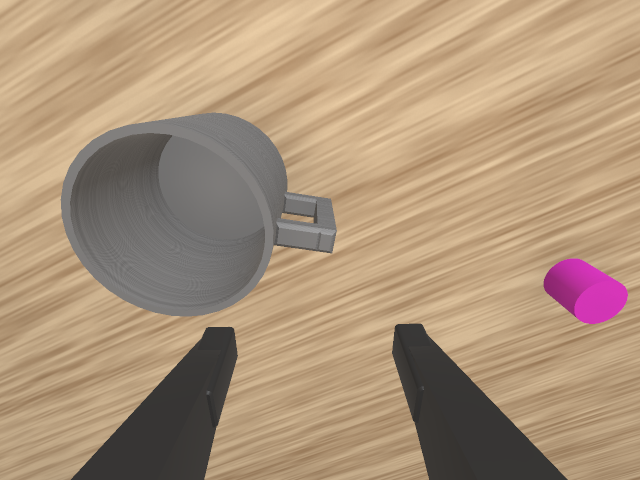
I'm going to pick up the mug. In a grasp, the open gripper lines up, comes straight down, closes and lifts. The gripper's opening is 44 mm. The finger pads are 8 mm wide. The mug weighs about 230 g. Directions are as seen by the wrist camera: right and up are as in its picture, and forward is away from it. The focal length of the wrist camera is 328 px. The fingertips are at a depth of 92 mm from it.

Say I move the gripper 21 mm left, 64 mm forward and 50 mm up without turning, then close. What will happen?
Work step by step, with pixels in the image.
Open fingertips: (227, 195) and (319, 194)
Their height above the table: 61 mm
Way in: clear.
The fingers overlap it by 25 mm from their tips.
Width at the pads: 5 mm
Once gripped, the pads press on it about 5° from head-on.
Weight: about 230 g
Center of mass: (216, 199), 35 mm horizontally from the middle of where it's gripped
The pads can hold that.
Answer: It's held firmly, and lifts cleanly.
